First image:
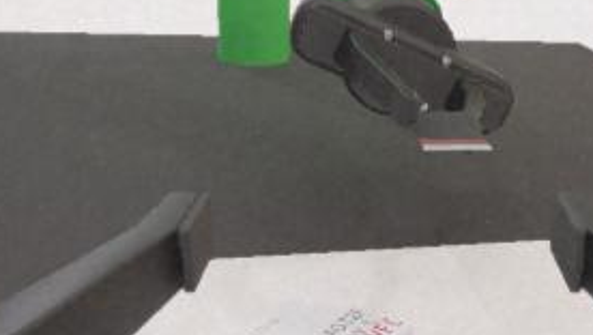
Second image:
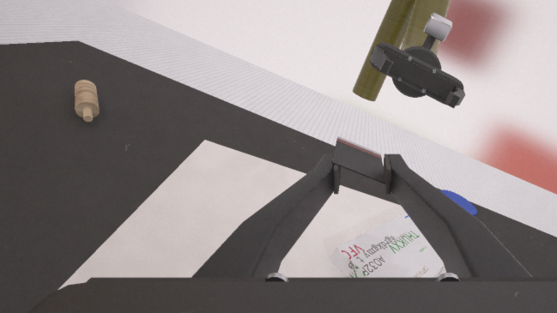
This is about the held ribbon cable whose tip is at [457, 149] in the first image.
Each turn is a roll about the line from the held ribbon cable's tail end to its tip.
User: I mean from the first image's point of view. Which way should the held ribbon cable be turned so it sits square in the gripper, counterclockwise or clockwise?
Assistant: clockwise
